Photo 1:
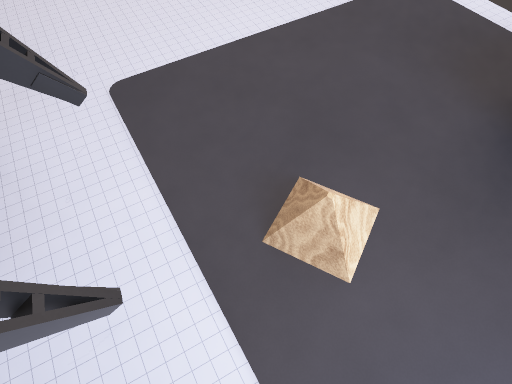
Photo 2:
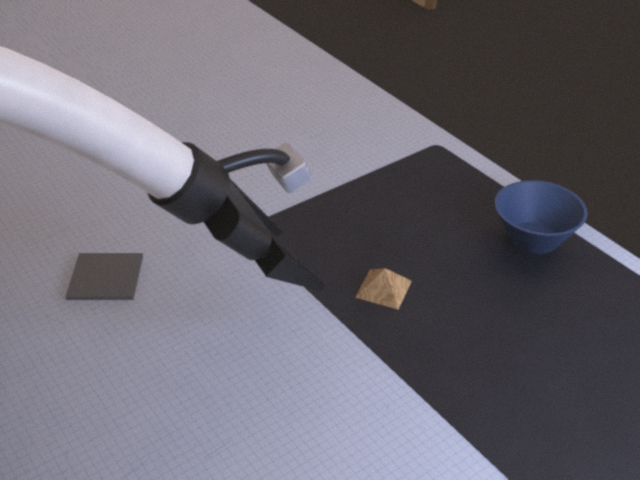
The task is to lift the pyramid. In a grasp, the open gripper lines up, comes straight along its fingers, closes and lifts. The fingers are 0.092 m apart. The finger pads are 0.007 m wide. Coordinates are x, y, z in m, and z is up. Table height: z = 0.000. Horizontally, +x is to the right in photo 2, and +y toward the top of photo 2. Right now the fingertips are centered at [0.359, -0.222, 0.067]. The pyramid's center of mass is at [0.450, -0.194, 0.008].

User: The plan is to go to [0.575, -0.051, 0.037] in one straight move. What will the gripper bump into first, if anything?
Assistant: The bowl
